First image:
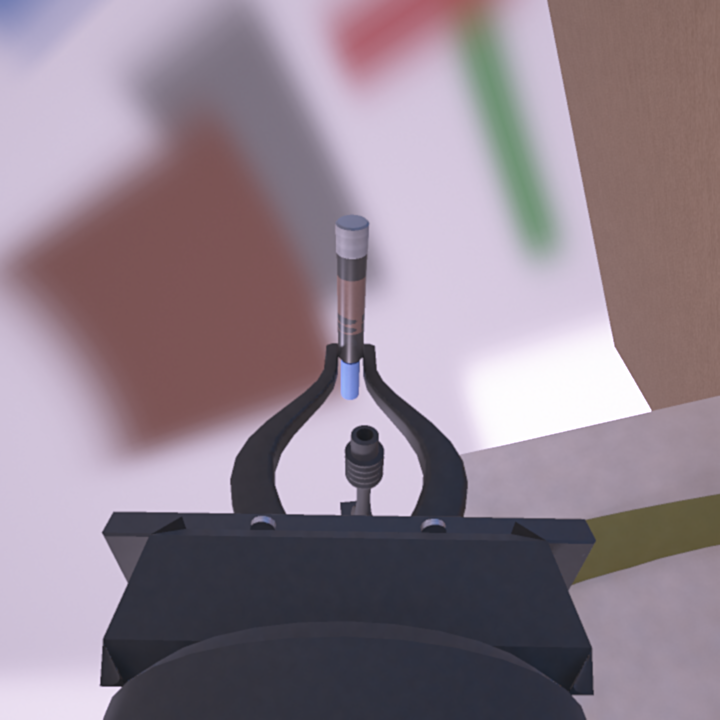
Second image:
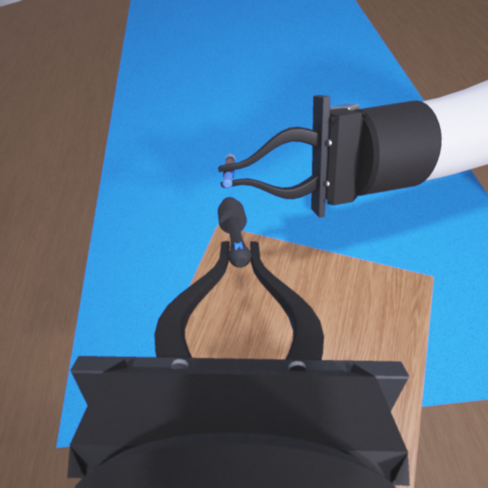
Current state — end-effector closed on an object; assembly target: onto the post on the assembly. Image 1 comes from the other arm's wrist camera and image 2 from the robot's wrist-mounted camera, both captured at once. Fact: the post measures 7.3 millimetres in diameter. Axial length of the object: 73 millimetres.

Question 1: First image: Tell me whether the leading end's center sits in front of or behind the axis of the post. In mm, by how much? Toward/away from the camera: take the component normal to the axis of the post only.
In front, 1.6 mm
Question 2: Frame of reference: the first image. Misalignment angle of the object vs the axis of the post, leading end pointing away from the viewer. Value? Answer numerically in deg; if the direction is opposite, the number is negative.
7
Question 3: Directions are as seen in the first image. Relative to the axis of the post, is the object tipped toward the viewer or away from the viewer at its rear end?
Toward
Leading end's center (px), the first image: (364, 434)
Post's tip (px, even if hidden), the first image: (350, 395)
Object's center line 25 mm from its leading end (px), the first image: (364, 470)
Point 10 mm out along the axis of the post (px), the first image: (349, 411)
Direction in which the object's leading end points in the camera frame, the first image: [-0.01, -0.80, -0.59]
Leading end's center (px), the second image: (229, 204)
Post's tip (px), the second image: (227, 184)
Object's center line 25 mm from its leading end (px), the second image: (232, 220)
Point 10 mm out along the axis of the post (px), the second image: (226, 189)
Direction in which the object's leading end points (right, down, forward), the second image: [-0.10, -0.53, 0.84]
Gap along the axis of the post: 23.7 mm
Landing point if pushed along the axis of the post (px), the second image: (230, 192)
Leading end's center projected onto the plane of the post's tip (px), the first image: (366, 399)
